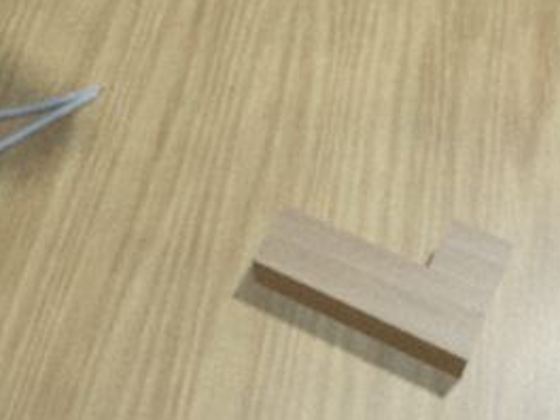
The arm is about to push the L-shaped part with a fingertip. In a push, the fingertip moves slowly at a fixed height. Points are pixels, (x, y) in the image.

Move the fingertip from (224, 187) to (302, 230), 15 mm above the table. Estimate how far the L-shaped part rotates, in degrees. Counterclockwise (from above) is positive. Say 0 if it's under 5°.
0
